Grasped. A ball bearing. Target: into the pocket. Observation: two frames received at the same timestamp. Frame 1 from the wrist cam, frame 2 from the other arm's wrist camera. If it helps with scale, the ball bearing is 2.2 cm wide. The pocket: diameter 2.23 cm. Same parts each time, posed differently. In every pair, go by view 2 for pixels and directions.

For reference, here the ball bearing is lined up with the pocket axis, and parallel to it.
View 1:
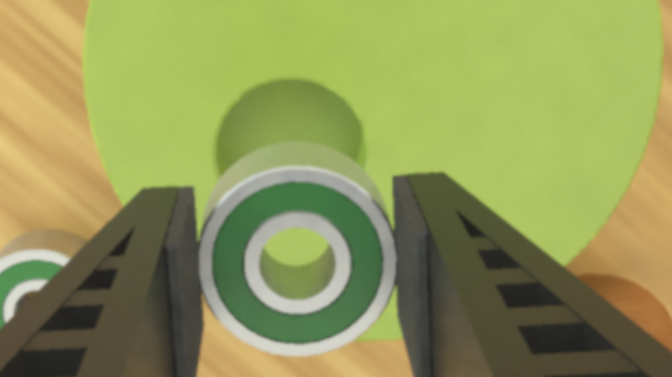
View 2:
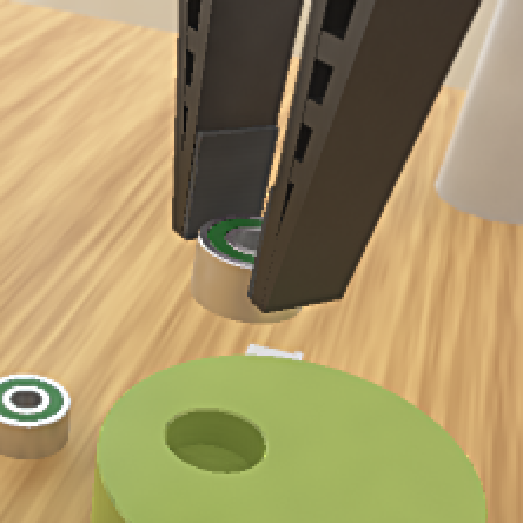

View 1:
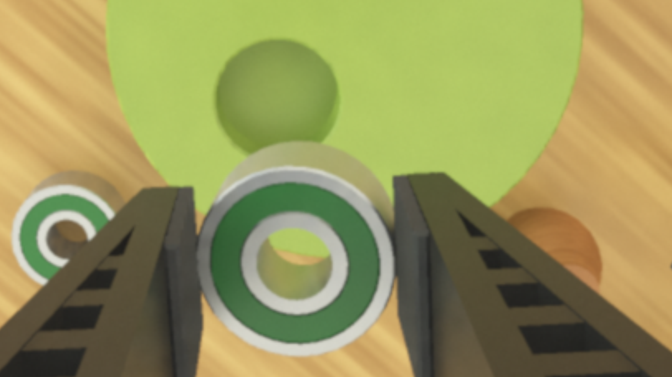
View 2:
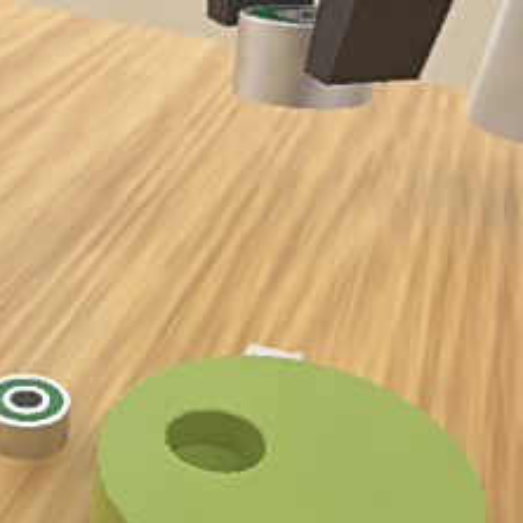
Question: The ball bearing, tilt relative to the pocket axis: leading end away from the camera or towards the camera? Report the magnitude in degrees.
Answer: towards, 5°

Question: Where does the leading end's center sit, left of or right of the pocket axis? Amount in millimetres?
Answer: right, 2 mm

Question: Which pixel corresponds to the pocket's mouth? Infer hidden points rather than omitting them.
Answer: [216, 438]

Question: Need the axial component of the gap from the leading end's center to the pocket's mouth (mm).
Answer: 70 mm

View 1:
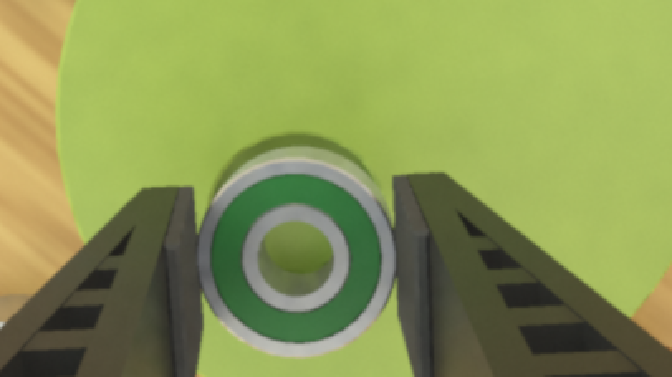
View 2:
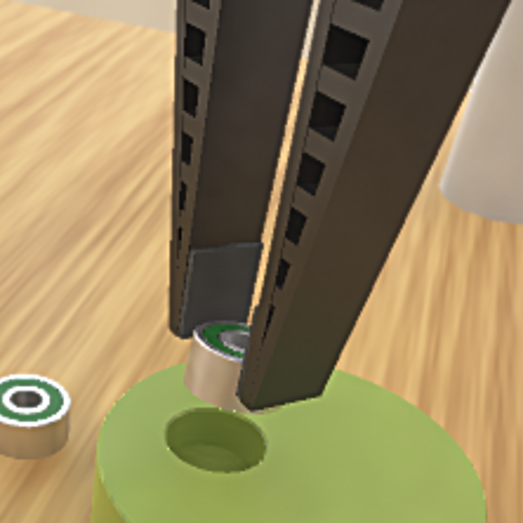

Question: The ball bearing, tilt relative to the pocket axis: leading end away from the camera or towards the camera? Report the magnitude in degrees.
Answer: towards, 10°

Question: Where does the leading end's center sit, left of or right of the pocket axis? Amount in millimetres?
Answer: right, 1 mm

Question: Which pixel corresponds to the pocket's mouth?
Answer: [216, 438]

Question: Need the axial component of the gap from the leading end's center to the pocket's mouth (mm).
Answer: 13 mm

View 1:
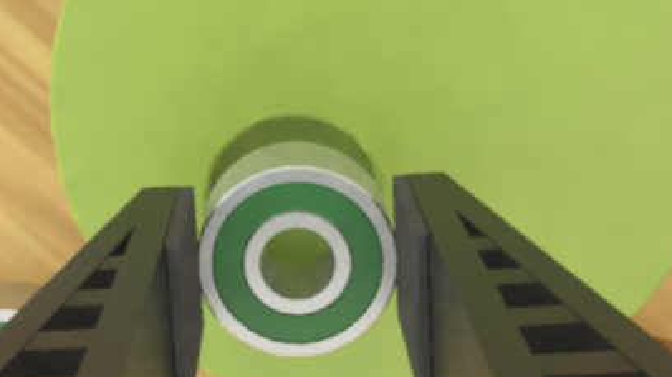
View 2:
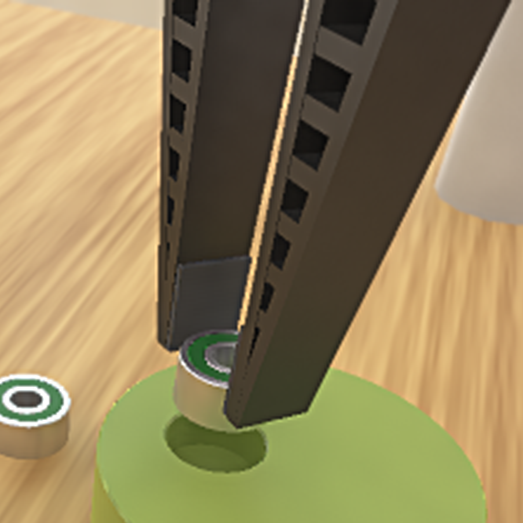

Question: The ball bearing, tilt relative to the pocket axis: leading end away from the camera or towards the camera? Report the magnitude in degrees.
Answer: 0°

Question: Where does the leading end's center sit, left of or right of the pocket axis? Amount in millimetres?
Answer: 0 mm

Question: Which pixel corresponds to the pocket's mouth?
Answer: [216, 438]

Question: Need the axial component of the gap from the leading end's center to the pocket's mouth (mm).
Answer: 10 mm
